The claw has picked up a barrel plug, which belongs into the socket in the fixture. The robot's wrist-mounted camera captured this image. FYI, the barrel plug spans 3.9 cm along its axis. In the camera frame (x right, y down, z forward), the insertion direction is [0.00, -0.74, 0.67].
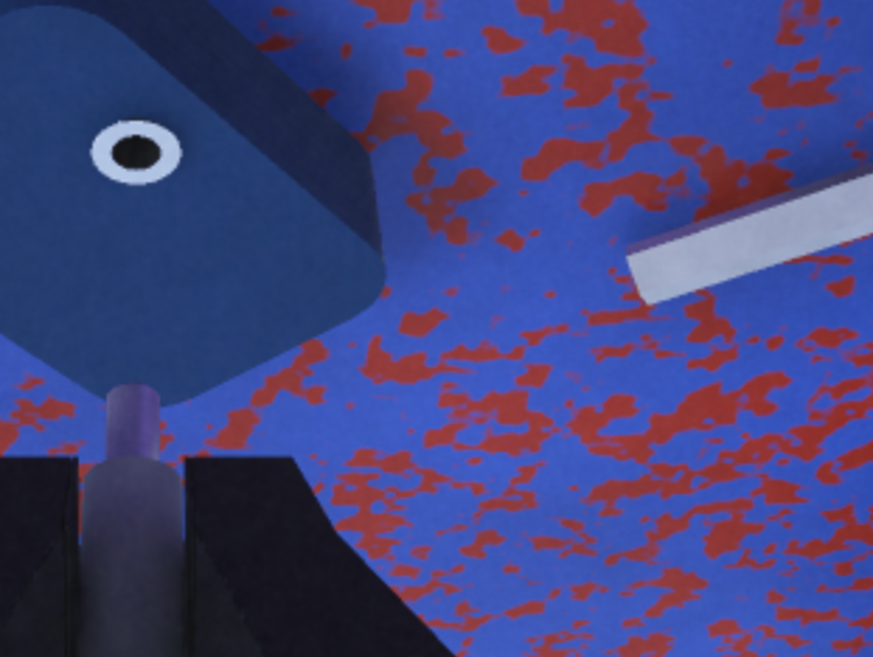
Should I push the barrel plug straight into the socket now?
Yes. It's lined up and straight, so guide it straight in.
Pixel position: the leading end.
(133, 392)
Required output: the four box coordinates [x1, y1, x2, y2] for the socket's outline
[111, 134, 161, 170]
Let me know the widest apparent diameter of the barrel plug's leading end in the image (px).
37
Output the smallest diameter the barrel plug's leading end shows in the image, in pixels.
22
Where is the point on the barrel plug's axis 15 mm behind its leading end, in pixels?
(132, 519)
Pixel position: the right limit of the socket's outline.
(161, 153)
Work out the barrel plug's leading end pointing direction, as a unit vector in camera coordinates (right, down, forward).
[0.00, -0.74, 0.67]
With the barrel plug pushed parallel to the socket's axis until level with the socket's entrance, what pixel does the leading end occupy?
(135, 153)
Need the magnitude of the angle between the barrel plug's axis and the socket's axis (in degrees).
0
